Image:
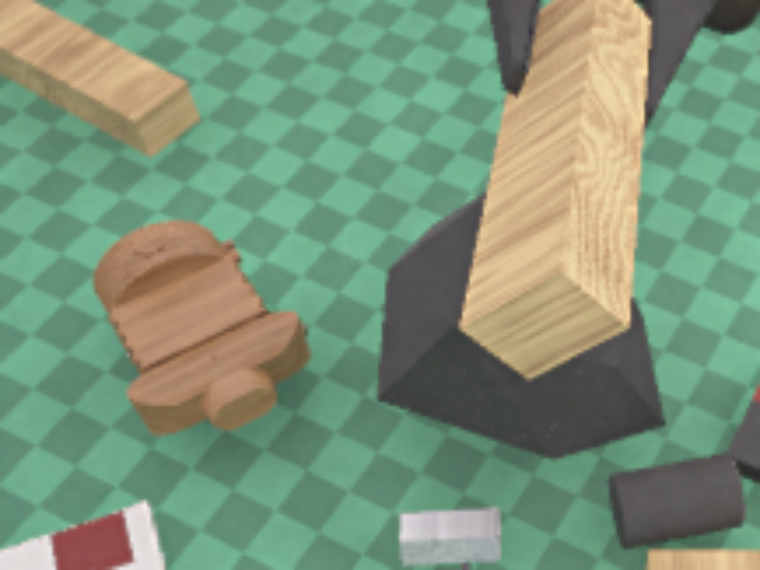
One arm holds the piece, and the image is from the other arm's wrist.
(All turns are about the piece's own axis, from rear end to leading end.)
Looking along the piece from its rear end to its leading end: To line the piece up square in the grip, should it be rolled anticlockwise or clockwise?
clockwise
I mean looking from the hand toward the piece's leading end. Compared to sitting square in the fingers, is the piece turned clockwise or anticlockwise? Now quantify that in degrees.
29.4° anticlockwise
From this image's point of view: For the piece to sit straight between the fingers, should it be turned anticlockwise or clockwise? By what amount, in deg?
29.4° anticlockwise
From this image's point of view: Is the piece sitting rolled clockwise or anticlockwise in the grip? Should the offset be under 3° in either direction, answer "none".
clockwise
